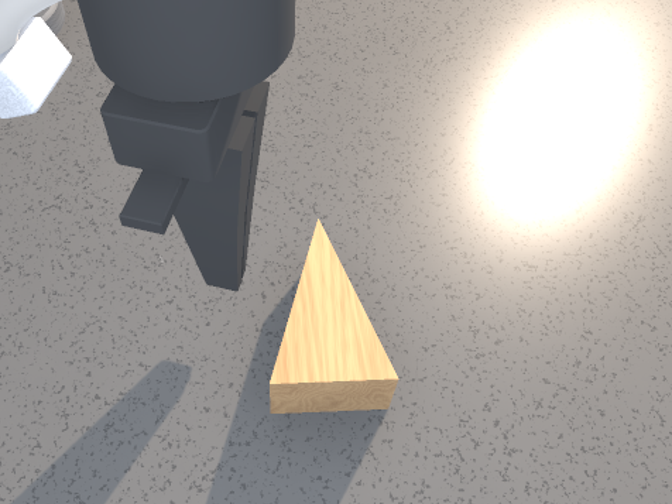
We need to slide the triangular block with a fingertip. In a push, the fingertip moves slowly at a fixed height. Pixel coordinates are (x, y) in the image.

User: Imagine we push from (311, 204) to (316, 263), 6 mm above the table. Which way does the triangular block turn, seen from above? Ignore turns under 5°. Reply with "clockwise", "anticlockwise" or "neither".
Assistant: neither

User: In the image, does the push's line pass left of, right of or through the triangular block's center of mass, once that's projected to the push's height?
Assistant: Through it

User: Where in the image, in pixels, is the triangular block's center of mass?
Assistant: (326, 338)

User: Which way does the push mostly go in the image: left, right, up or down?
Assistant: down
